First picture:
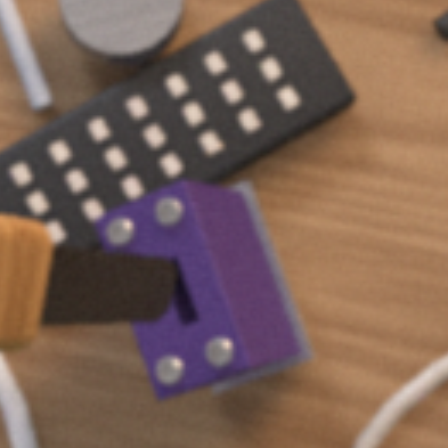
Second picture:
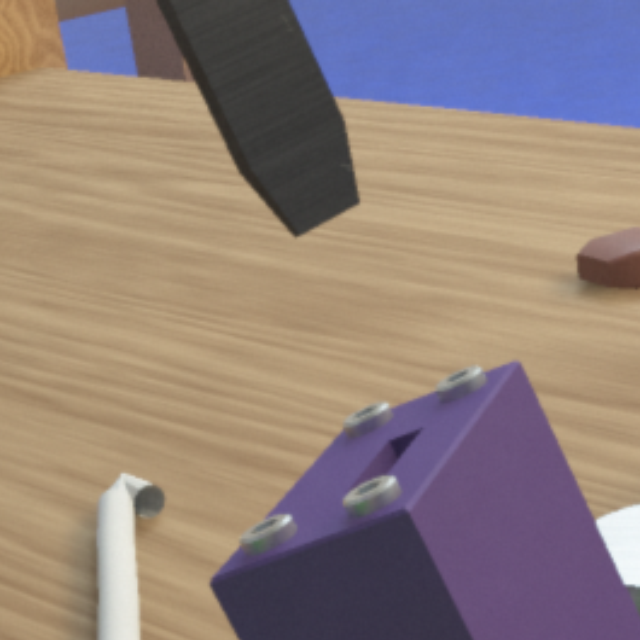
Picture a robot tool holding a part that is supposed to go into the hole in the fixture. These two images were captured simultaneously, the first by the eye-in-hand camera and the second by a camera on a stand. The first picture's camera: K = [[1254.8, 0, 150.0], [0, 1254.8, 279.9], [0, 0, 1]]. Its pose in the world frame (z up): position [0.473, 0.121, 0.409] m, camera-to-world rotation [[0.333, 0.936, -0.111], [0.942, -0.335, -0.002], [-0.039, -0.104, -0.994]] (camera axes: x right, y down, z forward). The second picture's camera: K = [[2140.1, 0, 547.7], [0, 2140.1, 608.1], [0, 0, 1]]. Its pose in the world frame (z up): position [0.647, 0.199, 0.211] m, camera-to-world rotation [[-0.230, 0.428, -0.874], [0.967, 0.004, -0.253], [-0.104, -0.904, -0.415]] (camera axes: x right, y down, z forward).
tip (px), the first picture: (170, 289)
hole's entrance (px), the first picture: (179, 291)
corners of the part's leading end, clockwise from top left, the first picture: (172, 268), (177, 269), (169, 310), (164, 309)
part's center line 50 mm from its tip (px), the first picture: (67, 286)
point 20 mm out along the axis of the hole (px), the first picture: (148, 293)
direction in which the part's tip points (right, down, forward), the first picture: [0.35, 0.02, 0.94]
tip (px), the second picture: (327, 220)
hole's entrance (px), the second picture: (385, 459)
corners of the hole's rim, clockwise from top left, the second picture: (388, 440), (424, 427), (382, 479), (345, 493)
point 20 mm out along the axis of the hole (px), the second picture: (300, 288)
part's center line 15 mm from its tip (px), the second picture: (261, 80)
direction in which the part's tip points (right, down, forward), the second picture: [0.41, 0.87, 0.28]
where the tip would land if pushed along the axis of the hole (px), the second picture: (437, 443)
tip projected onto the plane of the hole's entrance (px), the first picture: (209, 287)
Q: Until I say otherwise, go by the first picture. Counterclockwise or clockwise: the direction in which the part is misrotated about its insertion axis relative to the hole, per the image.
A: clockwise
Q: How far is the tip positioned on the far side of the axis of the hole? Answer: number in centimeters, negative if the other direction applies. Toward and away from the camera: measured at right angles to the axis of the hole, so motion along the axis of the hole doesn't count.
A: -0.70
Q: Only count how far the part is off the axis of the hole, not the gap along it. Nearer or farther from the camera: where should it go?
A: farther
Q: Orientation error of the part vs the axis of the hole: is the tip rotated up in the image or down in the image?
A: down
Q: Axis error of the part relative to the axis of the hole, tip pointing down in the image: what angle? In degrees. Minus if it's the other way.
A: 2
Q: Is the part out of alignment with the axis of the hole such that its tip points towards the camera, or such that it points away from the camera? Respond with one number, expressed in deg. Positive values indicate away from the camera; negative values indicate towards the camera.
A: 0
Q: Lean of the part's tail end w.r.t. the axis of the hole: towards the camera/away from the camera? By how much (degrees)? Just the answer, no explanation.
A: 0°
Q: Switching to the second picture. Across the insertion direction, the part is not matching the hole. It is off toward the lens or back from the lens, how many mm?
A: Toward the lens, 4.2 mm.
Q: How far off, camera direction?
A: 4.2 mm too close to the camera.
